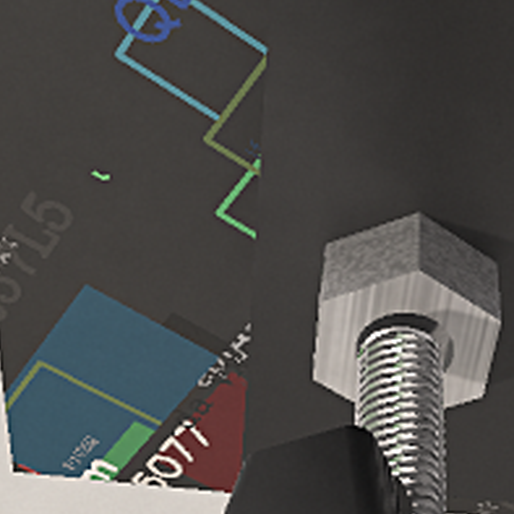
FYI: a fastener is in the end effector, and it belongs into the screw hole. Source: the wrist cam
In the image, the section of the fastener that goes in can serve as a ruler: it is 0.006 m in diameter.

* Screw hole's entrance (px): (404, 351)
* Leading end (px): (400, 356)
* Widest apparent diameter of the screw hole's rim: 99 px
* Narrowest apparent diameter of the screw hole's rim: 75 px
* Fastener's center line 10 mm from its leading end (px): (398, 458)
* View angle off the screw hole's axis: 41°
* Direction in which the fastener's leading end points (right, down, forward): [0.02, -0.72, 0.69]
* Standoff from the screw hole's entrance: 3.0 mm
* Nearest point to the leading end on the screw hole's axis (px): (404, 379)
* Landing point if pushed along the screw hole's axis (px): (400, 328)
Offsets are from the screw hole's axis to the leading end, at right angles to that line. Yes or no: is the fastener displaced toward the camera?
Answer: Yes
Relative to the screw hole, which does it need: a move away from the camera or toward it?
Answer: away
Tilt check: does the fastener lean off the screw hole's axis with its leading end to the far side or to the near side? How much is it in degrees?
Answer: 0°
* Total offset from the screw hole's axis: 2.2 mm
